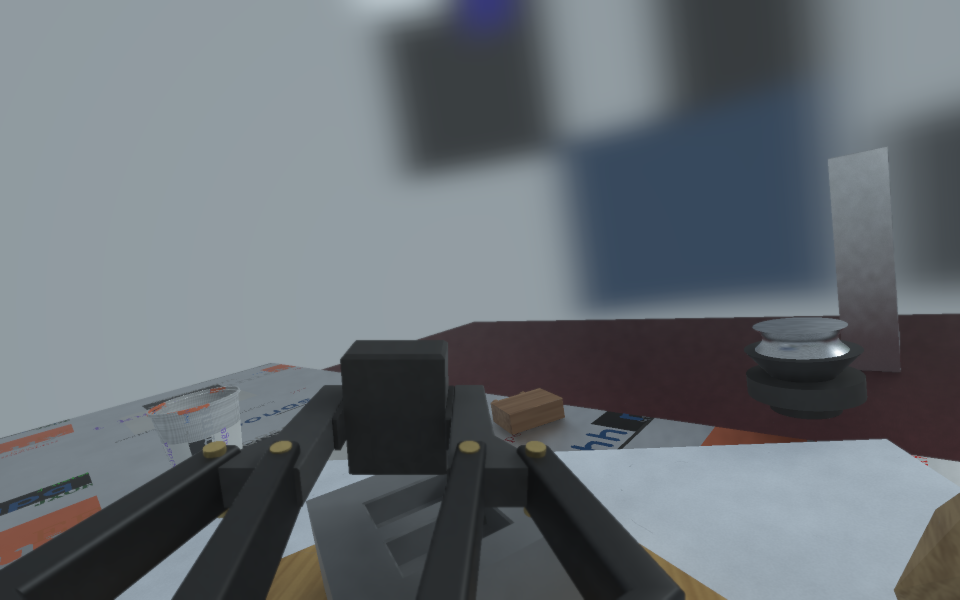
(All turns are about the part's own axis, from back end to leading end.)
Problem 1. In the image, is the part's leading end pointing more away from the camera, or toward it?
Away
